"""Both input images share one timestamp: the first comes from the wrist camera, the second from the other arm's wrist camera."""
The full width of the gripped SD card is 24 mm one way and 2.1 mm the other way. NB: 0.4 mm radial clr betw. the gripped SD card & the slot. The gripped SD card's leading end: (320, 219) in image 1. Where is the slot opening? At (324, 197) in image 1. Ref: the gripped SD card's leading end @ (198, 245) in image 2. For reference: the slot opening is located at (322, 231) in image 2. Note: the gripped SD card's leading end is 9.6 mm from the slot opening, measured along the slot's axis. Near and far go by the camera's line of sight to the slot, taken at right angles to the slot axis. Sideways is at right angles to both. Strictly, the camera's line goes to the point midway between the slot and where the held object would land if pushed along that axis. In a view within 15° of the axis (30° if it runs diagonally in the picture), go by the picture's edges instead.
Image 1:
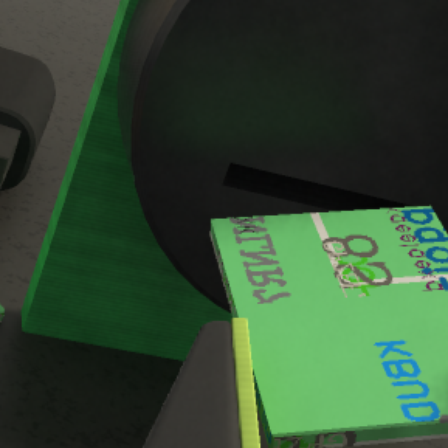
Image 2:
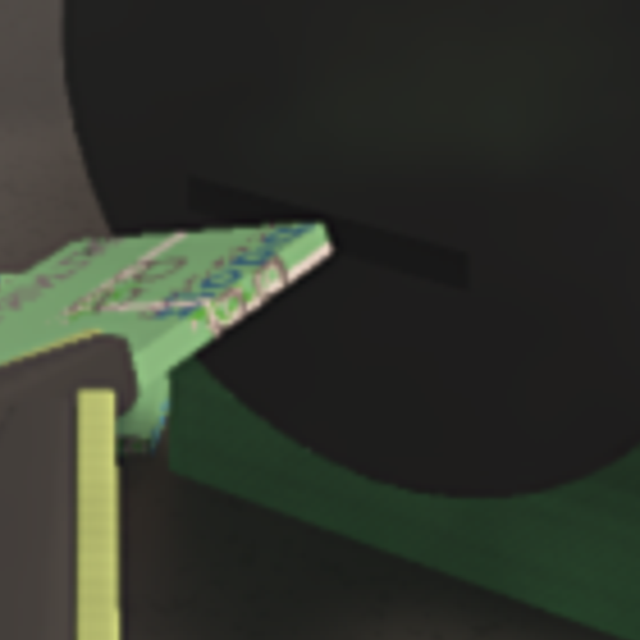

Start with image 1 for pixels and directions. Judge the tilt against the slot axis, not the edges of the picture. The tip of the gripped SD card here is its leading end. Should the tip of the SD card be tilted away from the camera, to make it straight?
Yes
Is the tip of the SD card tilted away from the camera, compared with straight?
No
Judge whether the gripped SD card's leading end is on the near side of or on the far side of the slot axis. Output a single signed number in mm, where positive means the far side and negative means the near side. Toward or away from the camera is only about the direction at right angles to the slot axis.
-4
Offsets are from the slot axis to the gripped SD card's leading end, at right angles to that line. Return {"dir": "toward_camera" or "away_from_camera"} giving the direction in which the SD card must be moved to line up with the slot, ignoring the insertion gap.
{"dir": "away_from_camera"}
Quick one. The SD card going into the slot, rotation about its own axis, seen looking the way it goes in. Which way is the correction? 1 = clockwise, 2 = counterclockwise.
1
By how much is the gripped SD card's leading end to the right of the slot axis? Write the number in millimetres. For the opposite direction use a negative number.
-2
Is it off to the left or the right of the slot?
left
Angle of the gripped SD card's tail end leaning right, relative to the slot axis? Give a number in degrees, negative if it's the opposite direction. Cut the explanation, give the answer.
-4
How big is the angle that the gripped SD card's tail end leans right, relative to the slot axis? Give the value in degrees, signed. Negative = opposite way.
-4
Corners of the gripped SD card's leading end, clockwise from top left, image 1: (210, 218), (429, 204), (427, 221), (209, 234)
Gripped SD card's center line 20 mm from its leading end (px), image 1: (373, 339)
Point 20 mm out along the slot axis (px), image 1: (380, 288)
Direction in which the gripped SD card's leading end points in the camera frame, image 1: [-0.14, -0.48, 0.87]
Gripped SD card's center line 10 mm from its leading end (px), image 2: (109, 305)
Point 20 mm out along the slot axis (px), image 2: (151, 328)
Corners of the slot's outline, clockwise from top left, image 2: (187, 174), (469, 253), (468, 292), (188, 210)
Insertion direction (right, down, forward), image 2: [0.64, -0.25, 0.73]
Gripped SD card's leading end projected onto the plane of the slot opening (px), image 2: (278, 202)
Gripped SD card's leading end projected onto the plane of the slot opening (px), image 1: (297, 179)
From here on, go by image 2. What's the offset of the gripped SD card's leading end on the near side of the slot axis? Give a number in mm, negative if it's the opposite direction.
-2
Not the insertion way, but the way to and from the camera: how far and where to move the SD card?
2 mm closer to the camera
